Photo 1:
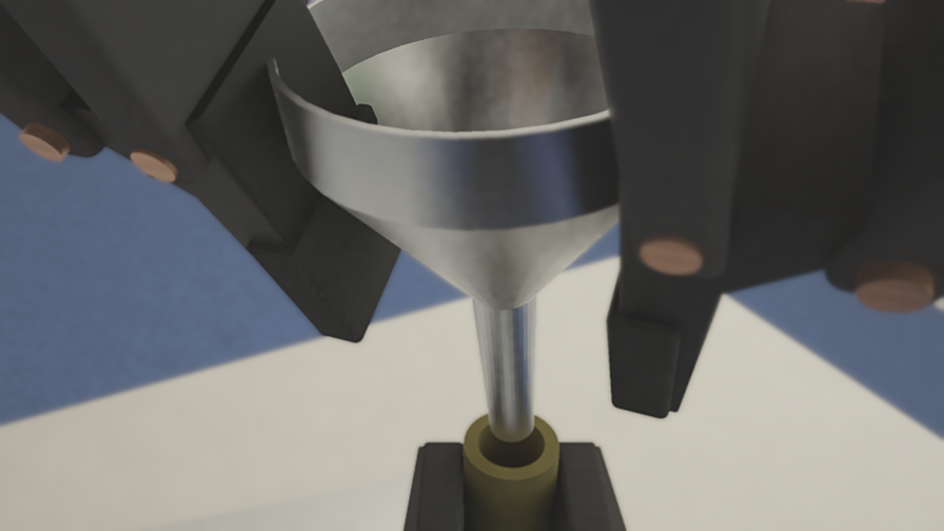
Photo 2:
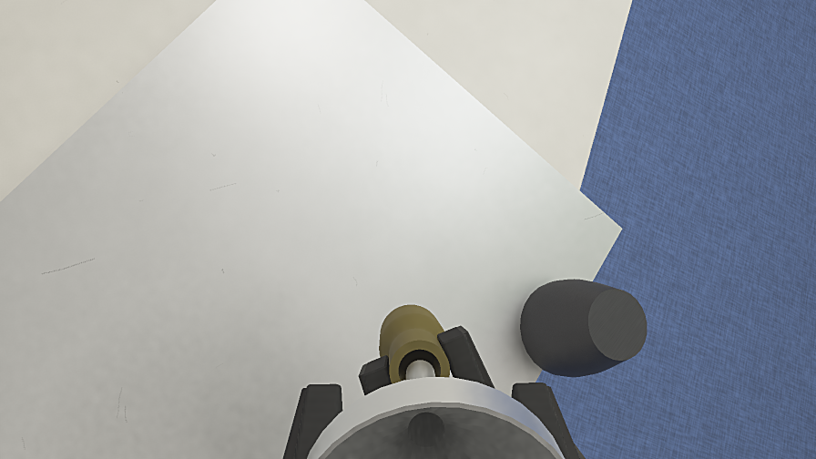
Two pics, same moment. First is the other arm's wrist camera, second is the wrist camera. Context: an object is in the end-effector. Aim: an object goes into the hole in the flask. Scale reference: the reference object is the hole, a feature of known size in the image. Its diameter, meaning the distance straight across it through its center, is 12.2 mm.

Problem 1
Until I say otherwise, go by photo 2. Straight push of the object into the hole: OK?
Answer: No. Swing the object's back end 9.8° up in the image, pivoting on its leading end. Then push it straight in.
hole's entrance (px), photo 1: (511, 442)
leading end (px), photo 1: (511, 423)
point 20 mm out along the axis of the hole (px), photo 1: (514, 355)
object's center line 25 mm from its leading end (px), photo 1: (505, 323)
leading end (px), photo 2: (420, 373)
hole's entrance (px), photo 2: (419, 370)
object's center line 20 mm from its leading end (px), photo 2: (423, 405)
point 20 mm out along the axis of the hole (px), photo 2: (423, 387)
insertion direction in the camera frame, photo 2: [-0.03, 0.02, 1.00]
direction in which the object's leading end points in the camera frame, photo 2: [-0.02, -0.15, 0.99]
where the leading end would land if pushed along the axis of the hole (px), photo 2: (419, 370)
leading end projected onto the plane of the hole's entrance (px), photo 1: (511, 441)
